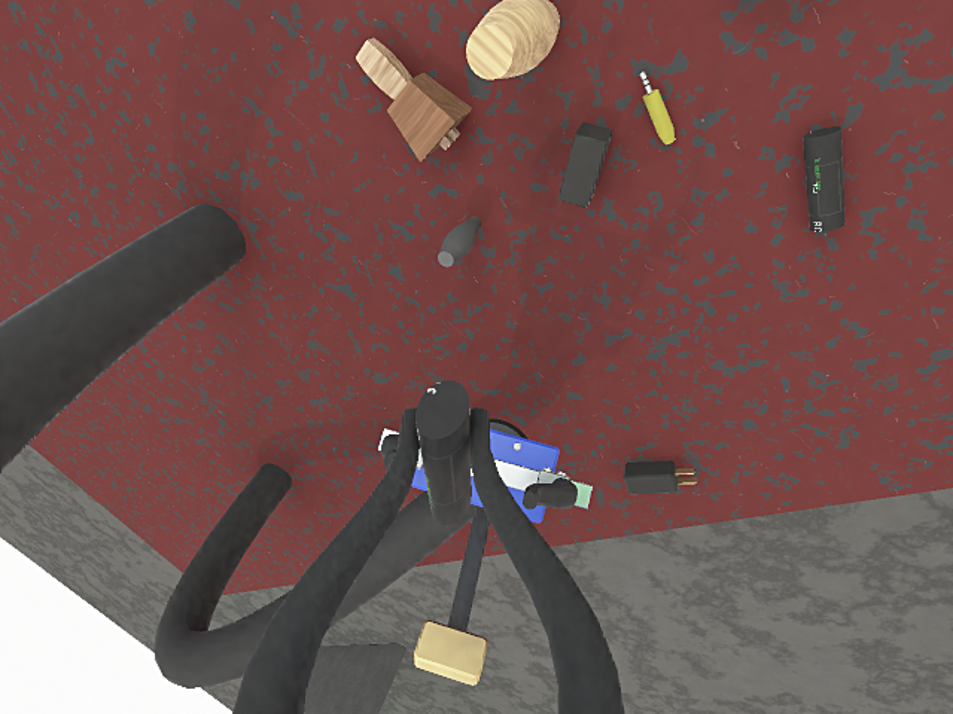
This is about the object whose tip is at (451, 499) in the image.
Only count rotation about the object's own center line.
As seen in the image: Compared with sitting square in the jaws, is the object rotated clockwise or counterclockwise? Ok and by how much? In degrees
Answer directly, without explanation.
clockwise, 20°
